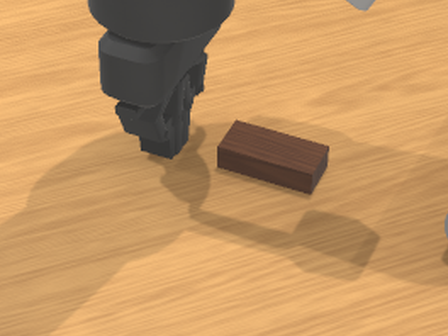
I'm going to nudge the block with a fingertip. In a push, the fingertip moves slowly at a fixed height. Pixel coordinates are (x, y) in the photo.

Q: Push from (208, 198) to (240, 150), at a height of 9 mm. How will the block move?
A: It slides, and turns clockwise by about 40° (seen from above).
